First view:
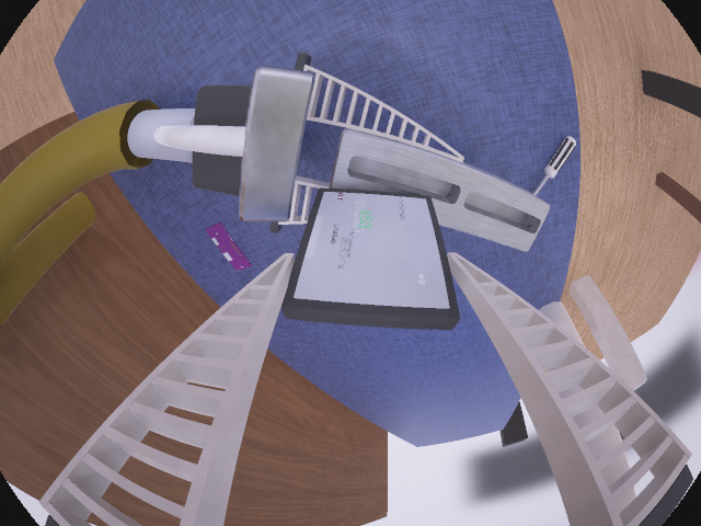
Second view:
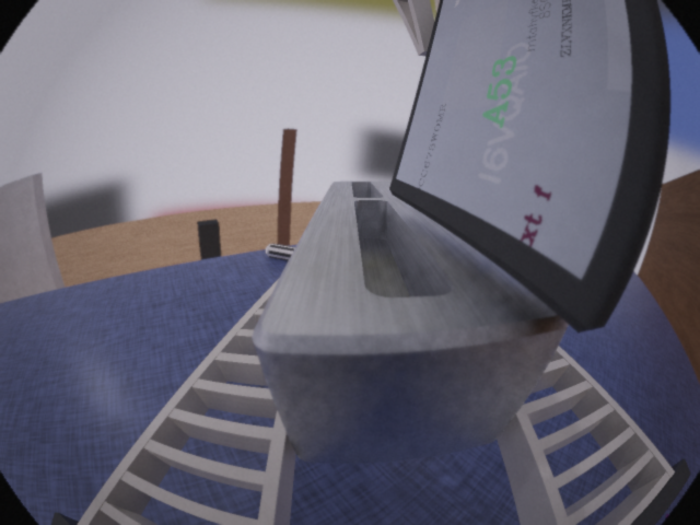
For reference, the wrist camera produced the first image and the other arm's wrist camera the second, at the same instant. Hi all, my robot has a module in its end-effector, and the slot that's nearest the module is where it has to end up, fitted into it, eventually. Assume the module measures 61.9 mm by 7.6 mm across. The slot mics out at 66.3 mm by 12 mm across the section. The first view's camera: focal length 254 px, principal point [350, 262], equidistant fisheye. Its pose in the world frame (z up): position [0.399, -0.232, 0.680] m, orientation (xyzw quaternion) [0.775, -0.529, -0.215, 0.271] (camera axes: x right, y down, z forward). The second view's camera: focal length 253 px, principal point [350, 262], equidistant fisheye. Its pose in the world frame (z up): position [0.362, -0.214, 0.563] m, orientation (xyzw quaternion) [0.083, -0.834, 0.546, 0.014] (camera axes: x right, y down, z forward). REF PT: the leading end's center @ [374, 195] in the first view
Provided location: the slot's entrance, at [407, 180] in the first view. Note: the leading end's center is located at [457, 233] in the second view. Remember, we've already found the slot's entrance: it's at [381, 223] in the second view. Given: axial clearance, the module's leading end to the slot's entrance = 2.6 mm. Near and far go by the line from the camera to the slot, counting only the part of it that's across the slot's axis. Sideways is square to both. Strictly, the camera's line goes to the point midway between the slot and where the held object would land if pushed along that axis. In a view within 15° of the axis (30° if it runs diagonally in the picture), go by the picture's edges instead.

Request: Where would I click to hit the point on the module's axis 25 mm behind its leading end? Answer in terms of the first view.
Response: [374, 223]
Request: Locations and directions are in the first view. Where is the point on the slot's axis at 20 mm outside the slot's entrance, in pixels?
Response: [415, 190]
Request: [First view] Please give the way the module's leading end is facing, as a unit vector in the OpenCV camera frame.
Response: [0.08, -0.74, 0.67]
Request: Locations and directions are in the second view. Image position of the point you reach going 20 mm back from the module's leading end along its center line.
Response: [489, 133]
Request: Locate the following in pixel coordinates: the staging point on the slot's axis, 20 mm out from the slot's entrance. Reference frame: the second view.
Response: [383, 139]
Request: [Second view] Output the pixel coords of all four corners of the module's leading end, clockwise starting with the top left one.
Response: [391, 194], [407, 199], [591, 330], [578, 333]
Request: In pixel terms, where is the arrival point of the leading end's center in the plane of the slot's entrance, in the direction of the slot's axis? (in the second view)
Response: [456, 245]
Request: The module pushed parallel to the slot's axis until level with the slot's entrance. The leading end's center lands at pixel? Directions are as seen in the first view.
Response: [374, 194]
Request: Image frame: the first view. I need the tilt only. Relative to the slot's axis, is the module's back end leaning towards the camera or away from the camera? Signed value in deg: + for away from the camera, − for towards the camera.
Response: 11
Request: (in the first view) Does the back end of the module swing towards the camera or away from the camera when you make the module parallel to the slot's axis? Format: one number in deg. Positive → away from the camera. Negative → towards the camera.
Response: -11
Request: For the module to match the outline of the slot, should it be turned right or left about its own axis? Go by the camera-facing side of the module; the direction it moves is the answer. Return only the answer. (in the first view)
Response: right
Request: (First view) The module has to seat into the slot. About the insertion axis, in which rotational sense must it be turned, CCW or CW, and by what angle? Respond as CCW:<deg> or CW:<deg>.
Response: CW:12
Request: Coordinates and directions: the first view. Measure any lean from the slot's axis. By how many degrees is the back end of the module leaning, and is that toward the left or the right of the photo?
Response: 10°, toward the left.
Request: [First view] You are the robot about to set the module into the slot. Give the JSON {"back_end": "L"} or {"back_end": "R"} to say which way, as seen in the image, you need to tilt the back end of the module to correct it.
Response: {"back_end": "R"}
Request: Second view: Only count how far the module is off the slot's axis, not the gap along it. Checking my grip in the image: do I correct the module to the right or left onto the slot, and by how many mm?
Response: Left, 16.3 mm
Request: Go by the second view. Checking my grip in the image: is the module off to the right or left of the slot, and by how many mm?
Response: Right, 16.3 mm
